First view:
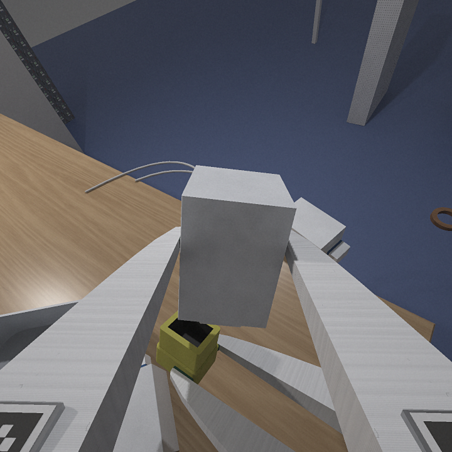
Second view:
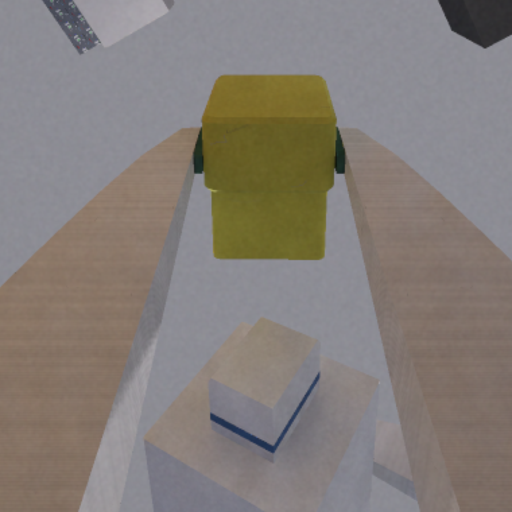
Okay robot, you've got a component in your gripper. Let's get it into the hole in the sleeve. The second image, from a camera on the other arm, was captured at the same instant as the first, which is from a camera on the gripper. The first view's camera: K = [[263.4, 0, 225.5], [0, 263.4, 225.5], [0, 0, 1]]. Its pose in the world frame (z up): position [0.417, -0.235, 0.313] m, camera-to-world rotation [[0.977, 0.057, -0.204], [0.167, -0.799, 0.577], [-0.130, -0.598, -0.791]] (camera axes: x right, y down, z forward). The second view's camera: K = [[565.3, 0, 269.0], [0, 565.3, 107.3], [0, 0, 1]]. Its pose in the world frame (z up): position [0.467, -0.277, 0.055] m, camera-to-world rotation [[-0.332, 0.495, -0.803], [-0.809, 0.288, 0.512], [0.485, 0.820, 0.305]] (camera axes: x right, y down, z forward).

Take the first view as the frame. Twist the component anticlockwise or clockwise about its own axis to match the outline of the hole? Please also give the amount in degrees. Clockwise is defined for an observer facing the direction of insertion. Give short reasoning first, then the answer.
Across its tip, its midline runs from [201, 312] to [239, 316]
Matched to the hole, that would run from [205, 305] to [237, 323]
So it's rolled about 30° anticlockwise
So: 30° clockwise
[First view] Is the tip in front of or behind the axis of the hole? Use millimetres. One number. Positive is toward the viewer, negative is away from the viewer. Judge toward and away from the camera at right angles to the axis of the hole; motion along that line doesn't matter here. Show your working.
The first view: tip at [220, 314], hole at [190, 327]
The second view: tip at [266, 358], hole at [269, 222]
Let g be the gap along the axis, d the offset away from the first view's camera, and s the offset to the right in the first view
s ≈ 17.9 mm
In the first view it looks 9.8 mm out along the axis: 0.63 g + 0.77 d - 0.05 s = 9.8
In the second view it looks 33.6 mm out along the axis: 0.86 g - 0.23 d + 0.45 s = 33.6
Solving: g = 27.4 mm, d = -8.5 mm
So: 8.5
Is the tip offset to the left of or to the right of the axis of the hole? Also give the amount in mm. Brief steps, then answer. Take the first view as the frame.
Tip at [220, 314], hole at [190, 327]
Gap along the axis ≈ 27.3 mm
Pushed straight in, it lands at [214, 342]
Its miss has a component of 26.0 px to the right
Scale that way ≈ 1.45 px/mm
Offset = 26.0 / 1.45 = 17.9 mm
So: 17.9 mm right
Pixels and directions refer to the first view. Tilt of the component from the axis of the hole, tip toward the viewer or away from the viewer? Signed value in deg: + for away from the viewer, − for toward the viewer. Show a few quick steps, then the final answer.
If it were straight, the component would be seen about 43° from end-on
It's seen about 44° from end-on
Its tail end leans 44 - 43 = 1° away from the viewer, so its tip points toward the viewer
So: -1
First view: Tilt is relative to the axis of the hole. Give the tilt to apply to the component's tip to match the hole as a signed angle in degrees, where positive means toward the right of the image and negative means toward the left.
-3°
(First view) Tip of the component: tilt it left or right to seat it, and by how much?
Left by 3°
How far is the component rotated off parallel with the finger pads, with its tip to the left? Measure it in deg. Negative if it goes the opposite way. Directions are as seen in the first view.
6
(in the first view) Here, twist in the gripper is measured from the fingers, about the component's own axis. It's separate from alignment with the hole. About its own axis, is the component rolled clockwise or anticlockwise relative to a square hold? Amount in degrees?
0°
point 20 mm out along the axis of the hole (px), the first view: [193, 307]
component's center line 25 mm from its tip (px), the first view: [225, 283]
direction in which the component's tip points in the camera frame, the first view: [-0.11, 0.88, 0.47]
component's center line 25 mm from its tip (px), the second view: [267, 428]
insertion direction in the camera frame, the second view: [0.00, -0.95, -0.32]
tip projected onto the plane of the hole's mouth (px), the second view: [266, 266]
